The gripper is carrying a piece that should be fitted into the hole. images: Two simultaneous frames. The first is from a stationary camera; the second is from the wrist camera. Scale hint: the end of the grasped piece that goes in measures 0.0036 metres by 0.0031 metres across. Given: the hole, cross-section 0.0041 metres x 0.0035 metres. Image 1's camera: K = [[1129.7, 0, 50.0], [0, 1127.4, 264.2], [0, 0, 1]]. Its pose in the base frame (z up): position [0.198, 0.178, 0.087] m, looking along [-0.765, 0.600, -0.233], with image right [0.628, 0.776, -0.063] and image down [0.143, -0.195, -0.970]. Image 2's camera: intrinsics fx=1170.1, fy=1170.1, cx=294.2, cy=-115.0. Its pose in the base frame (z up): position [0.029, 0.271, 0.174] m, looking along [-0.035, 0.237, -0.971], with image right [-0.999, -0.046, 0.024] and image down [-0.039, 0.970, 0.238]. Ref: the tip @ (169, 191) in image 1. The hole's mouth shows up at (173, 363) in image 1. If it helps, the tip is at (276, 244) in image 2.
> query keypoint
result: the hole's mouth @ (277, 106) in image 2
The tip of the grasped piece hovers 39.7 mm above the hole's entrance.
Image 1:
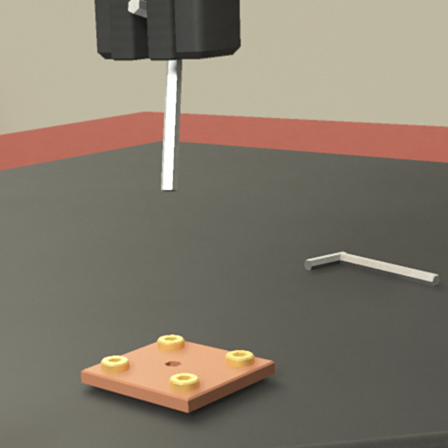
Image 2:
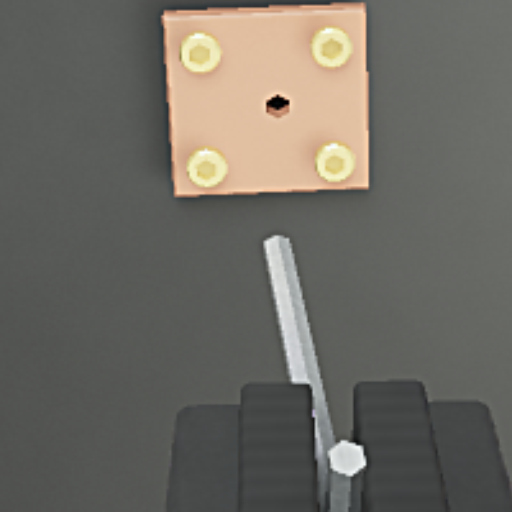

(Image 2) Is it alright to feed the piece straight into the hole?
No. Tilt the piece's back end 8° left and 16° closer to the camera, pivoting on its tip. Twist it 2° counterclockwise, as seen from its back end. Move the piece 0.6 mm right. Then slide it straight in.
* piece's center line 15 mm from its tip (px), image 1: (171, 123)
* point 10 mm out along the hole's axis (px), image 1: (171, 321)
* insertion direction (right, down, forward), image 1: [0.06, 0.97, 0.23]
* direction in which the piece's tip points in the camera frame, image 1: [-0.05, 1.00, -0.07]
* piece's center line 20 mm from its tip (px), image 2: (305, 382)
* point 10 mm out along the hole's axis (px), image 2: (278, 135)
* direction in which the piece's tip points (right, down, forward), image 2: [-0.17, -0.50, 0.85]
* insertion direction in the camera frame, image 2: [-0.02, -0.24, 0.97]
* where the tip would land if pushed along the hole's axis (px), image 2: (274, 108)
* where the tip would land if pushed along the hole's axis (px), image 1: (175, 364)

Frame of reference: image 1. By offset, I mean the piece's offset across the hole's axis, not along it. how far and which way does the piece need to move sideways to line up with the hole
0.6 mm left

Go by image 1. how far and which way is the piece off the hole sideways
0.6 mm right
